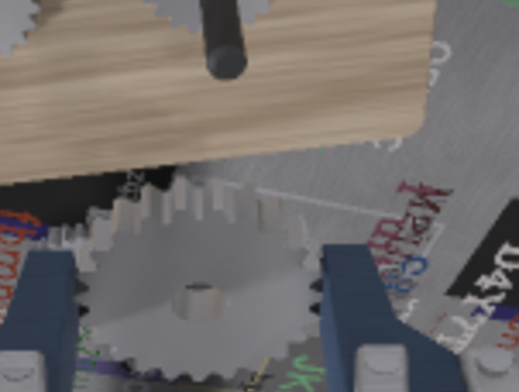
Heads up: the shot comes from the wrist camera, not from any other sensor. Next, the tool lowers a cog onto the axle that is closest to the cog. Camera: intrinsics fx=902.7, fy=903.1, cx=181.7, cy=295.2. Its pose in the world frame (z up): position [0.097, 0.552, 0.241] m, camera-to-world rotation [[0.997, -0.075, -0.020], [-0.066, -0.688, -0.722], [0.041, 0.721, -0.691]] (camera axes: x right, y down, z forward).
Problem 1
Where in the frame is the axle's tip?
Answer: (227, 67)
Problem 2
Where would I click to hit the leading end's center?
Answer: (198, 270)
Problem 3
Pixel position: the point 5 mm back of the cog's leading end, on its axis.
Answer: (199, 292)
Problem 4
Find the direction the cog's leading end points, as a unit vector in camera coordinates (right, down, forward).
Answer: [0.00, -0.72, 0.69]
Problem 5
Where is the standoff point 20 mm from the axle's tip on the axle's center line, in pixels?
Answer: (235, 123)
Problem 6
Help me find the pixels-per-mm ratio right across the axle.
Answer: 4.8
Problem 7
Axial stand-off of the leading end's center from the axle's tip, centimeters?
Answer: 6.0 cm
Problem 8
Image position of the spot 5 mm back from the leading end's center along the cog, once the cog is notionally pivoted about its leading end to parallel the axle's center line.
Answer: (200, 292)
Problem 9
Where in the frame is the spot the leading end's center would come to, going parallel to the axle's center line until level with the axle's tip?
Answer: (183, 70)
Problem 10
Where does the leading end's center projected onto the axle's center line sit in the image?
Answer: (254, 266)
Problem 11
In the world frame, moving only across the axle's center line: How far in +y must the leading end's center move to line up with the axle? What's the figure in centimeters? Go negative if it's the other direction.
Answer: 0.0
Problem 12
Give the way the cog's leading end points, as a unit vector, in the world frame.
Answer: [0.04, 0.00, -1.00]
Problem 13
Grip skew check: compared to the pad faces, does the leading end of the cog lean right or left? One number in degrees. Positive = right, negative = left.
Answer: 0
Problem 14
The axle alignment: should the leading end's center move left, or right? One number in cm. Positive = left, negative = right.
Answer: -0.9
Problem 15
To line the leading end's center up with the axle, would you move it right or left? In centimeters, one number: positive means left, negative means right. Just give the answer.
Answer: -0.9
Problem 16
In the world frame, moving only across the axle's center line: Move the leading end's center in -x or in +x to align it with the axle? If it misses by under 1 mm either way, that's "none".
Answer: +x
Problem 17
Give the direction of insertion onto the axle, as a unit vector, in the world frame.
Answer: [0.00, 0.00, -1.00]
